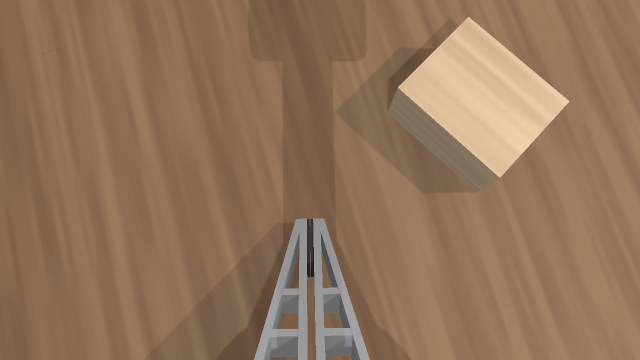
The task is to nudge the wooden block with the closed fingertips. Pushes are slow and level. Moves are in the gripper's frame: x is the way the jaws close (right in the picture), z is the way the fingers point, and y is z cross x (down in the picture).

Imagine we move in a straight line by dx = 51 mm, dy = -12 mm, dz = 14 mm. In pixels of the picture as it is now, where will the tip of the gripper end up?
(472, 163)

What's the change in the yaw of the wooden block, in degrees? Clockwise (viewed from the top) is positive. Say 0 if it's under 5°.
-17

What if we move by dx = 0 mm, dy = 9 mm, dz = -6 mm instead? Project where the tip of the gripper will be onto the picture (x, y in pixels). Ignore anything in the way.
(310, 261)

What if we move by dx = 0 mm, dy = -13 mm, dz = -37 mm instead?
(310, 294)

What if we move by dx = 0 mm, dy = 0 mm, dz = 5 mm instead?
(309, 216)
